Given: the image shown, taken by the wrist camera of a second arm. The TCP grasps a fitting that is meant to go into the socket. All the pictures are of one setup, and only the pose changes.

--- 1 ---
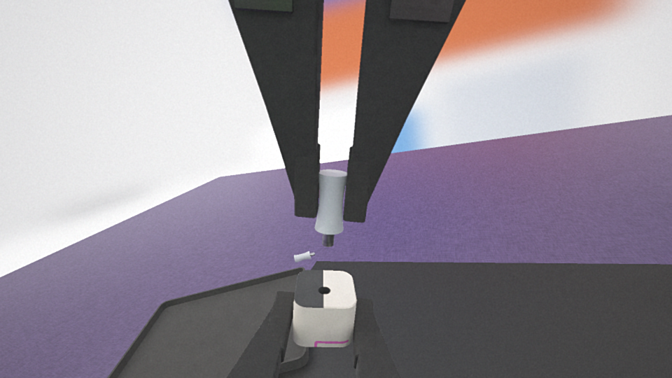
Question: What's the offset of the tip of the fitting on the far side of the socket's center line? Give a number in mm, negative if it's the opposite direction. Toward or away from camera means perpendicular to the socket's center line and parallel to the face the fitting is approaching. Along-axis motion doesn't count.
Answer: 0

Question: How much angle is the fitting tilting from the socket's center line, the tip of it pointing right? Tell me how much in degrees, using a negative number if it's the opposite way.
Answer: 0.0
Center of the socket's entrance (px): x=324, y=290
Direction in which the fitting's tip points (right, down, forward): [-0.08, 0.96, 0.28]

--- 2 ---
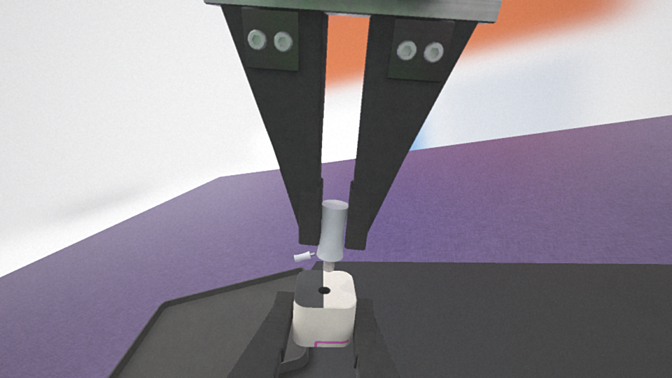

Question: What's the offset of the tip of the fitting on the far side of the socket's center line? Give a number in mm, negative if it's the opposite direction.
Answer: 4

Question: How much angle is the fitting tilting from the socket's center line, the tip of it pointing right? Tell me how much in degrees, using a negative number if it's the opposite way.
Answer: -1.8
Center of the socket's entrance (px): x=324, y=290
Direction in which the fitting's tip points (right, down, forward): [-0.11, 0.95, 0.28]
